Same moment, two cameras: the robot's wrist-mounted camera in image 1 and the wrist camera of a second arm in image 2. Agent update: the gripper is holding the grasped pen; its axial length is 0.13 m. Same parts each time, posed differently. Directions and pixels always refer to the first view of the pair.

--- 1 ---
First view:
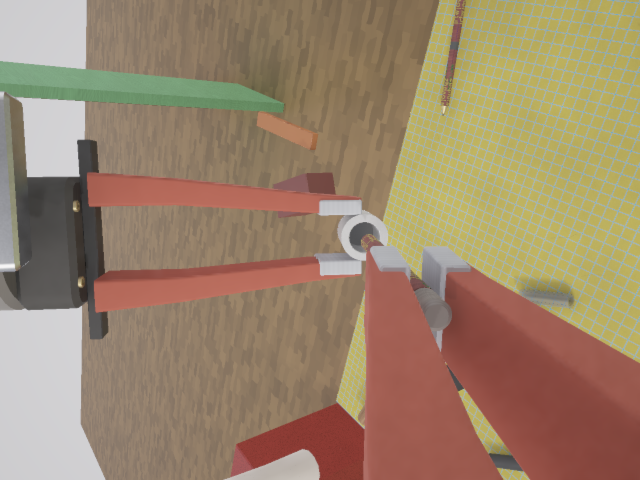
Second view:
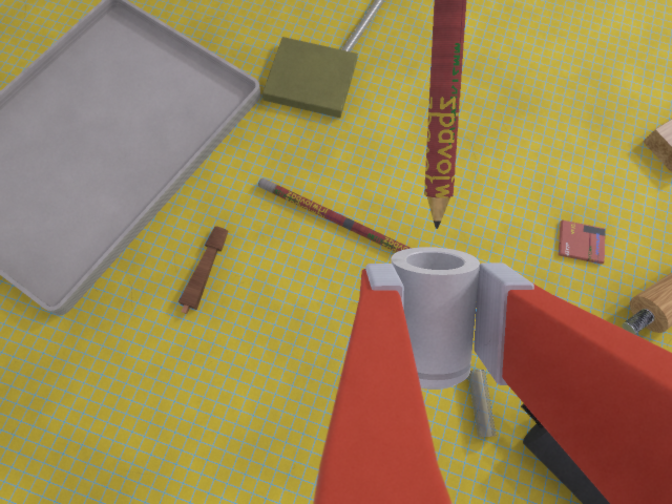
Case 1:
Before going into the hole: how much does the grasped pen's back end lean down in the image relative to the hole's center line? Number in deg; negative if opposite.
0
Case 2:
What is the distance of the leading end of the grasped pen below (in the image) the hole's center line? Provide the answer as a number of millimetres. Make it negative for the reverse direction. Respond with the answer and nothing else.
0.0
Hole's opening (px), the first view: (364, 237)
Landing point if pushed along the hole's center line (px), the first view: (364, 237)
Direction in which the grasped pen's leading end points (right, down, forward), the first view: [-0.02, -0.13, 0.99]

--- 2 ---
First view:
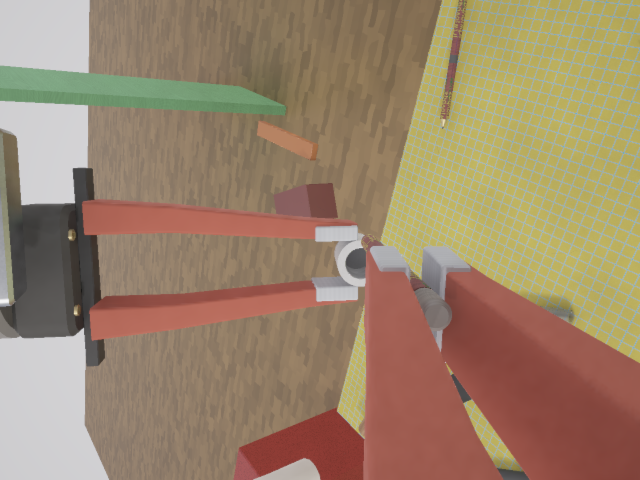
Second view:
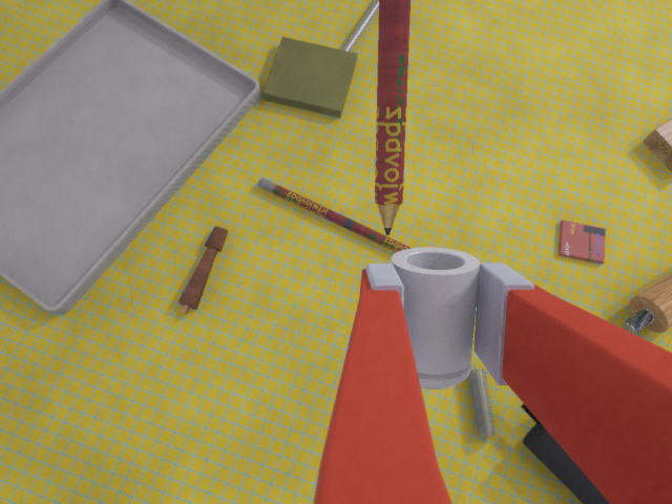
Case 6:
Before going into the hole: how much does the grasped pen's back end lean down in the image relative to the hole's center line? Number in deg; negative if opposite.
0
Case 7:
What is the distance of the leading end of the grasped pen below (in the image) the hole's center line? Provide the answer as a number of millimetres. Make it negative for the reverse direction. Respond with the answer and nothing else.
-12.2
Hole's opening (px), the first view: (360, 263)
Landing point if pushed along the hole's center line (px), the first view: (365, 238)
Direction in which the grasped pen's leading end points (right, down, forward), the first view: [-0.02, -0.13, 0.99]

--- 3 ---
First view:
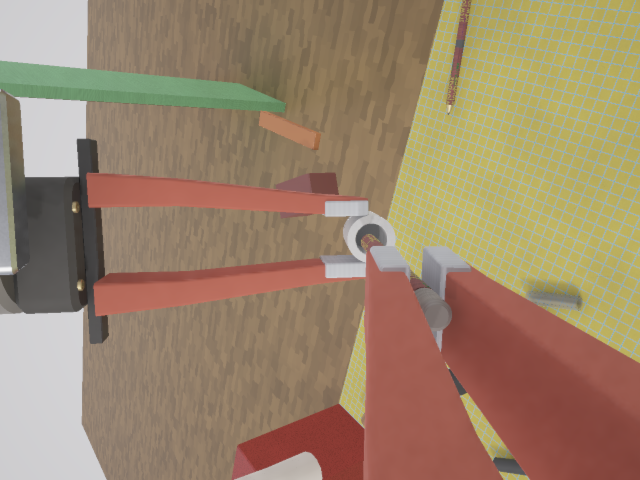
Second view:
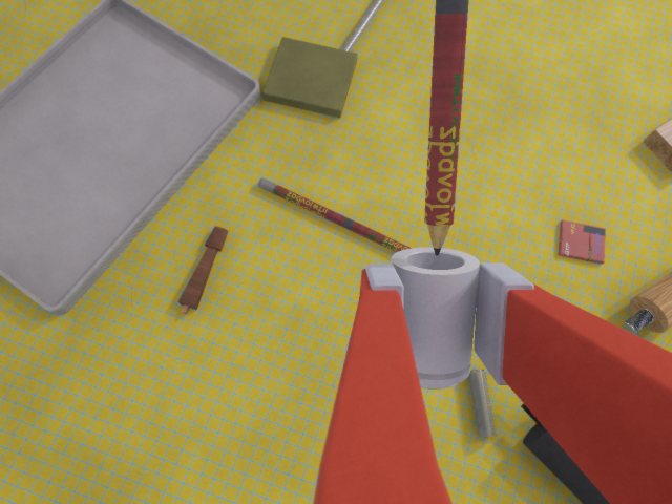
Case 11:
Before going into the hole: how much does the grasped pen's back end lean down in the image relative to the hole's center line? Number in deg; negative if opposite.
0
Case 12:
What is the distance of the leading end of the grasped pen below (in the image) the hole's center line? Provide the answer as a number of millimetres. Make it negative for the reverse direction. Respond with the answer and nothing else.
-0.1
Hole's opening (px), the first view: (371, 239)
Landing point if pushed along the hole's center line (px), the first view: (366, 239)
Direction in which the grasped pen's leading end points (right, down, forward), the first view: [-0.02, -0.13, 0.99]

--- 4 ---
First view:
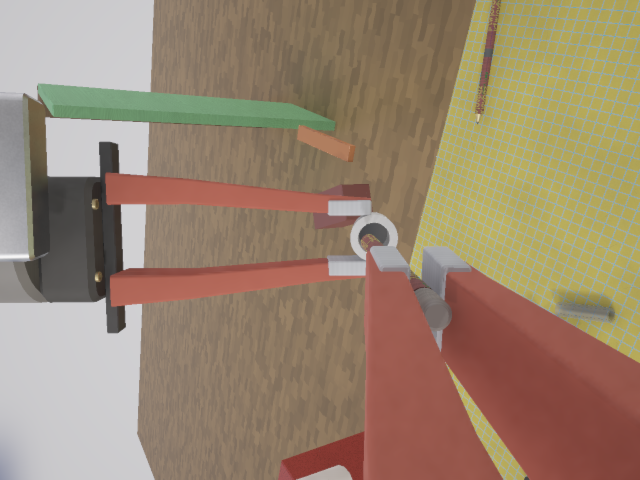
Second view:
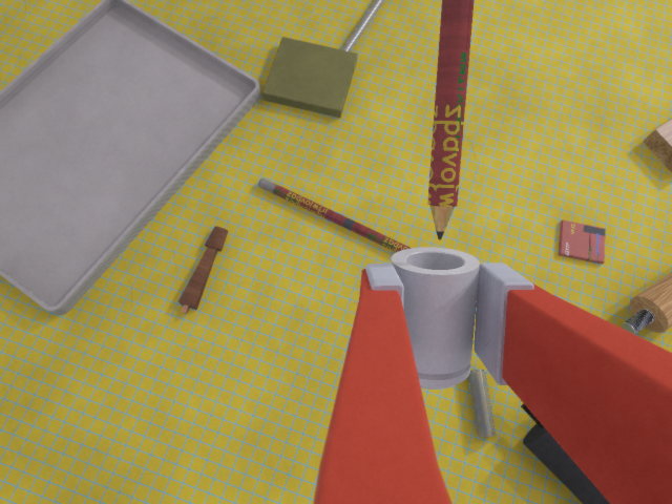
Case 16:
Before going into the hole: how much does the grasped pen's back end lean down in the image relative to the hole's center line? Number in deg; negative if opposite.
+2
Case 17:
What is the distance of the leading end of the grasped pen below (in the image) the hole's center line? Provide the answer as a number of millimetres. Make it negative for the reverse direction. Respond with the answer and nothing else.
+0.2
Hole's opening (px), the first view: (374, 238)
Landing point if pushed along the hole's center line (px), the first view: (366, 238)
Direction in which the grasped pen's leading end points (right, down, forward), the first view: [-0.02, -0.13, 0.99]
